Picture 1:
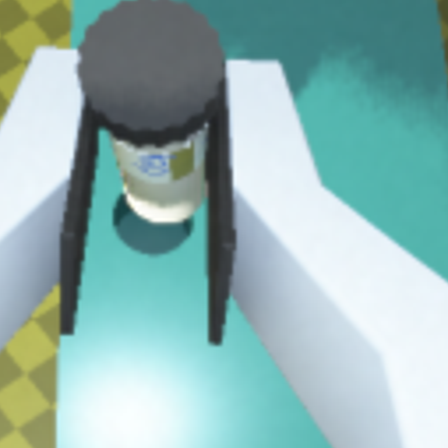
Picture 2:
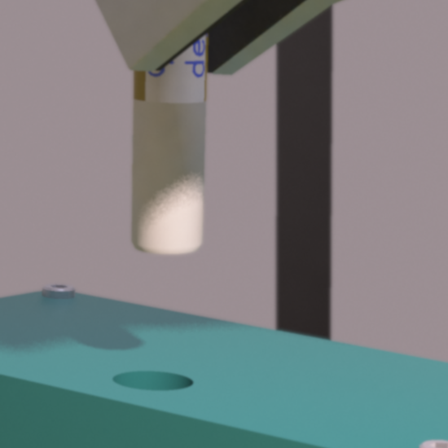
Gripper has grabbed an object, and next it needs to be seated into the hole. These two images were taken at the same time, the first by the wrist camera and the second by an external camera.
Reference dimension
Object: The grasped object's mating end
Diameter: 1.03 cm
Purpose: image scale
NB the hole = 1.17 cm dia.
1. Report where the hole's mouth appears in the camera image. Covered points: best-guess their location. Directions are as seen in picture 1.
(153, 216)

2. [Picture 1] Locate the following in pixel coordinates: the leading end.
(166, 185)

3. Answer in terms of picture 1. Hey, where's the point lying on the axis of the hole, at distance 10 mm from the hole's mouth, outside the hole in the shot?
(155, 201)

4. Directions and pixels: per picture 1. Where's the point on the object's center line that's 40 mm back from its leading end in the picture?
(152, 77)

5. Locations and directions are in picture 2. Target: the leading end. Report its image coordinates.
(167, 247)

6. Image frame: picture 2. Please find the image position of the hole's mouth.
(153, 380)

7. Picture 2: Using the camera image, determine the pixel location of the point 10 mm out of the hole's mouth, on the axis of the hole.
(157, 313)

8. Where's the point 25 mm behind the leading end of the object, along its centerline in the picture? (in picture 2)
(170, 75)

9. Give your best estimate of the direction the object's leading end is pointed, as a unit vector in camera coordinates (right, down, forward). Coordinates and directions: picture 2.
[-0.05, 0.98, 0.18]

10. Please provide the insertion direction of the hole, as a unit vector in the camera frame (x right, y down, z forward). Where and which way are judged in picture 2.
[-0.09, 0.99, 0.12]

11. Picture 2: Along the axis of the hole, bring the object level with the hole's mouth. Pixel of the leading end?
(158, 379)

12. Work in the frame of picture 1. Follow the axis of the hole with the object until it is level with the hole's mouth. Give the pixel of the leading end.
(161, 216)

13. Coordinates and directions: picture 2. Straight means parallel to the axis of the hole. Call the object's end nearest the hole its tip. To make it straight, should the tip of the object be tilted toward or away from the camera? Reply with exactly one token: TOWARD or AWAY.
TOWARD

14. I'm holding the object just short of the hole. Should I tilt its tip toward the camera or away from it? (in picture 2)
Toward the camera.

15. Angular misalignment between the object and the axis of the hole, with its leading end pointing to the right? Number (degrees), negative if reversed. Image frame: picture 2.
3

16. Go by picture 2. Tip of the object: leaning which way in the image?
Right
